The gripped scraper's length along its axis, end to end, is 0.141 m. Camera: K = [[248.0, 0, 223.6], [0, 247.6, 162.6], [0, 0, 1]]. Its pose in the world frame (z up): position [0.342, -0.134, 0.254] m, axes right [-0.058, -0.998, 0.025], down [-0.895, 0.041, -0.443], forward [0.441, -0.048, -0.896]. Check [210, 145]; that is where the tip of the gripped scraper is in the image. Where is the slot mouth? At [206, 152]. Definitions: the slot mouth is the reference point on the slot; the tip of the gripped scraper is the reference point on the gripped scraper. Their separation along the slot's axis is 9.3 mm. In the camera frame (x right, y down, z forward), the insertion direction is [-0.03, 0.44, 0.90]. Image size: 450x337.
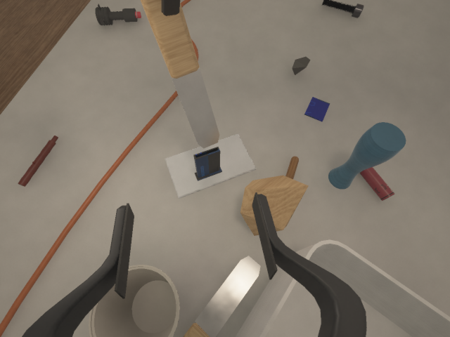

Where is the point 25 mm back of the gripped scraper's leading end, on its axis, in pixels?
[203, 124]

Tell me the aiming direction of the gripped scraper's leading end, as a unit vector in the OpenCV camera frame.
[0.21, 0.65, 0.73]

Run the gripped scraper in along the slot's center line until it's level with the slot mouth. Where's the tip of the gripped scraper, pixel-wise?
[211, 150]

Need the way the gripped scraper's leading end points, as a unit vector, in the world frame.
[-0.27, -0.21, -0.94]

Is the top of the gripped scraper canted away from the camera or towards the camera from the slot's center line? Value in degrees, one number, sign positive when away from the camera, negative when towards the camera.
16

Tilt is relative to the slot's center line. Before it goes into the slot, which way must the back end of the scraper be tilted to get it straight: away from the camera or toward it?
The back end must be tilted 16° toward the camera.

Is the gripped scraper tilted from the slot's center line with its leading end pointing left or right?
right

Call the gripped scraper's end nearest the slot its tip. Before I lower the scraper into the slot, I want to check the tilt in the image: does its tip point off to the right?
Yes

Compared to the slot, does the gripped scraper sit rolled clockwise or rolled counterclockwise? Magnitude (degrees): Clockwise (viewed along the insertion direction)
0 degrees

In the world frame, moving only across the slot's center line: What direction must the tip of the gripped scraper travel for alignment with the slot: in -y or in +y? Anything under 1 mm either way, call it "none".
+y

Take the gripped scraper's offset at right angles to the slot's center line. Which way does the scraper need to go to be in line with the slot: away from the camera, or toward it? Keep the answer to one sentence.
It needs to go toward the camera.

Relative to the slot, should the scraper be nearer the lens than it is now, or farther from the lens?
Nearer
